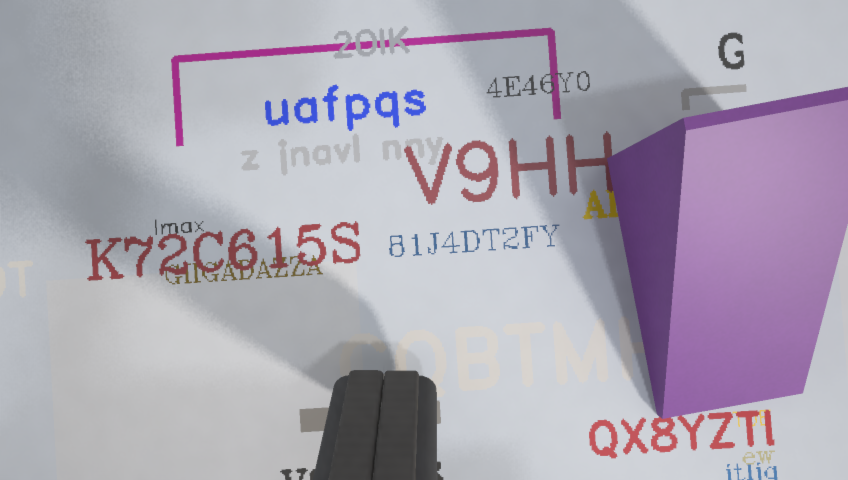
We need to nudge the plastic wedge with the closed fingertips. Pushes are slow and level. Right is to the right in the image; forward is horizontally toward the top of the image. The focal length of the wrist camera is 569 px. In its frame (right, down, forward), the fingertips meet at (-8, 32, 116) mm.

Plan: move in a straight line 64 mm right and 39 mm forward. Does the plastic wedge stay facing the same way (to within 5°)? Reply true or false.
false

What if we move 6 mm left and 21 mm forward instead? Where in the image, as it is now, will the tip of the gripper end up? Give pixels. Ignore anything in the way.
(357, 294)
